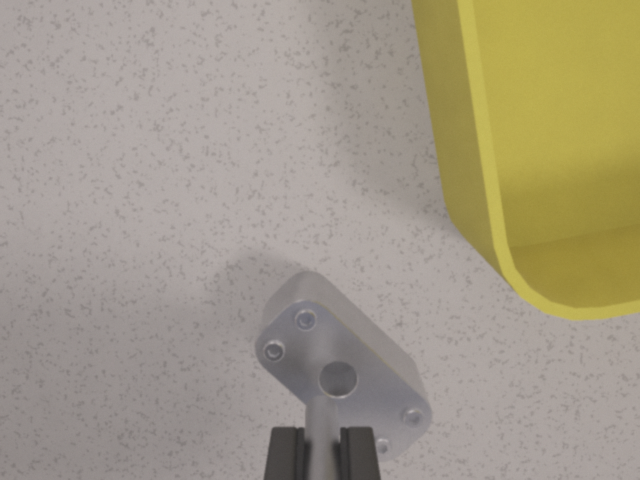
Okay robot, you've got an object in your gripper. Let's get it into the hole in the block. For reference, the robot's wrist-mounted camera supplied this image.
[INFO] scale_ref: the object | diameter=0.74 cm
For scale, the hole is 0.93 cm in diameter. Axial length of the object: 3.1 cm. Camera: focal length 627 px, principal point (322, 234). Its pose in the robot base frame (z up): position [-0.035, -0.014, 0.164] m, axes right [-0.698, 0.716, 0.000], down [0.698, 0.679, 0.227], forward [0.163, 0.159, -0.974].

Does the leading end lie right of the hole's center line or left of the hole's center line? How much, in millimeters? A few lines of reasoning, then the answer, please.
Leading end at (321, 409), hole at (338, 379)
Gap along the axis ≈ 9.4 mm
Pushed straight in, it lands at (321, 390)
Its miss has a component of 17.0 px left
Scale that way ≈ 4.12 px/mm
Offset = 17.0 / 4.12 = 4.1 mm
Final answer: 4.1 mm left
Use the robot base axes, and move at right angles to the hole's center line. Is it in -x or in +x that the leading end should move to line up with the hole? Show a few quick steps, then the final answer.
Move right ≈ 4.1 mm, along [-0.72, 0.70, 0.00]
Move away from the camera ≈ -2.7 mm, along [0.70, 0.72, 0.00]
x: 4.1 × -0.72 + -2.7 × 0.7 = -4.8 mm
Final answer: -x
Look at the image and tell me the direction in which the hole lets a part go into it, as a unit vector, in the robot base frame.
[0.00, 0.00, -1.00]
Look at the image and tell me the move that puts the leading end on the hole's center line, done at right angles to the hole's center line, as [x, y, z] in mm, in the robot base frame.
[-4.8, 1.0, 0.0]
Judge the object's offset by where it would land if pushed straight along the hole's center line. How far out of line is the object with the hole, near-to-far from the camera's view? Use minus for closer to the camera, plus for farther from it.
+2.7 mm
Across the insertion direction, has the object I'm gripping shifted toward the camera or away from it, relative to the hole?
It has shifted away from the camera.
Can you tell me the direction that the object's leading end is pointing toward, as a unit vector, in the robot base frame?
[-0.04, -0.05, -1.00]
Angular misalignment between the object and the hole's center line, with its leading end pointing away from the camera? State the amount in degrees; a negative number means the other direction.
-4
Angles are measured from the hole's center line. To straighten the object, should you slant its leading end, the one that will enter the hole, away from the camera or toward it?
away
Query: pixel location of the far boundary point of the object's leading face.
(321, 423)
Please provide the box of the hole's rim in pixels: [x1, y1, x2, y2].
[319, 362, 357, 397]
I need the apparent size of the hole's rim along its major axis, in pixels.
38
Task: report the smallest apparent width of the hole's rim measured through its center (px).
35
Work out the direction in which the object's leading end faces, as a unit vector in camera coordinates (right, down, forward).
[-0.01, -0.29, 0.96]
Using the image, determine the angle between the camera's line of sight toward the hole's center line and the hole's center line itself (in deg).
26
